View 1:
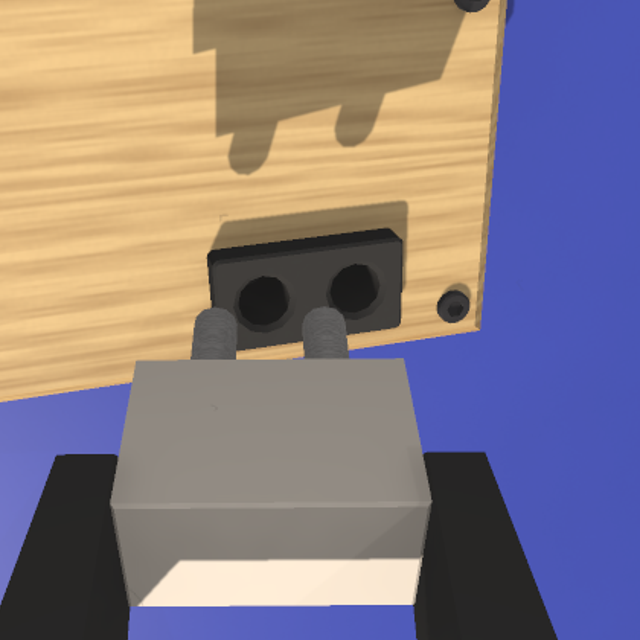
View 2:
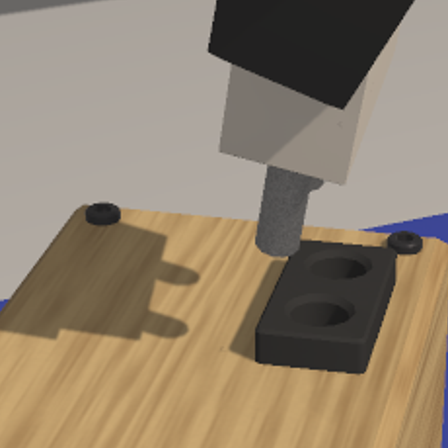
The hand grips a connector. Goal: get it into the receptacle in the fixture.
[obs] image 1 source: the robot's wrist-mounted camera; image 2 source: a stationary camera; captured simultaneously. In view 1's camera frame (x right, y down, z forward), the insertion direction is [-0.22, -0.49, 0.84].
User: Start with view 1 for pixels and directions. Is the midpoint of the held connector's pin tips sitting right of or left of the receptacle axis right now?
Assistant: Left
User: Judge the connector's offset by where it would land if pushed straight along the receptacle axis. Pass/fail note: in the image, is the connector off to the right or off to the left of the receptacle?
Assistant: Off to the left
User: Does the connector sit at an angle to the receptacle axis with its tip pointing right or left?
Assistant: Right
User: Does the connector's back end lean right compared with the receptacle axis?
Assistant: No
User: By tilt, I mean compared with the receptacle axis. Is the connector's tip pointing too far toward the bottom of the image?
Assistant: No
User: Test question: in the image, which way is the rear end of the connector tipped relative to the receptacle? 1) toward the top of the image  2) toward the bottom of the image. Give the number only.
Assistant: 2
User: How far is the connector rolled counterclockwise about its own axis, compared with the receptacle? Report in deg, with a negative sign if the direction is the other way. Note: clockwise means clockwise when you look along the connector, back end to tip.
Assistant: -1.4
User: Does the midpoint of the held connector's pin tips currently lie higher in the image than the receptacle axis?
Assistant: Yes
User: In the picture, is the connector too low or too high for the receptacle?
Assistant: It's too high in the picture.
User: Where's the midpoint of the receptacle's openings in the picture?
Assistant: [311, 296]
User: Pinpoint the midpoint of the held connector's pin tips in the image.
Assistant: [269, 324]
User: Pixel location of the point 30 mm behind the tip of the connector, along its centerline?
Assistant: [271, 527]
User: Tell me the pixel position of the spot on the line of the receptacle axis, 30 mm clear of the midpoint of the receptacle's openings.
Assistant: [391, 411]
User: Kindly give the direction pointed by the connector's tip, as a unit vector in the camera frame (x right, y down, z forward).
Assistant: [-0.01, -0.66, 0.75]
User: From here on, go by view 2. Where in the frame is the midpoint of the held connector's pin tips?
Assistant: [290, 209]
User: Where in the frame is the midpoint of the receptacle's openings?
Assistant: [329, 286]
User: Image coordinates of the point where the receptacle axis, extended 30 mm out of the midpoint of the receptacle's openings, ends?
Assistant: [334, 38]
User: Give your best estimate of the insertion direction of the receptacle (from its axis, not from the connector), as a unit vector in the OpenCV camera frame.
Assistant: [-0.03, 0.90, 0.44]
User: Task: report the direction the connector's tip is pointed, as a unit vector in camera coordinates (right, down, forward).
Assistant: [-0.17, 0.75, 0.64]
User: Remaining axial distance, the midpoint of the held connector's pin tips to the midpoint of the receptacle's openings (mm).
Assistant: 13.0 mm
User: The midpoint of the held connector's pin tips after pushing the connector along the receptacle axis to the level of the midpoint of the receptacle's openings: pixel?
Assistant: [289, 316]
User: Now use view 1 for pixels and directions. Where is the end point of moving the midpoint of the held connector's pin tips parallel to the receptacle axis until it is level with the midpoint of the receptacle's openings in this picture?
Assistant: [246, 282]
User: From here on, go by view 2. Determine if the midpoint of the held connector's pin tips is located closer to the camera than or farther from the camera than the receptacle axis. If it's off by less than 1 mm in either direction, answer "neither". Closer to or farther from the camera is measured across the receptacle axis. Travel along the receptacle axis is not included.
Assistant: Closer
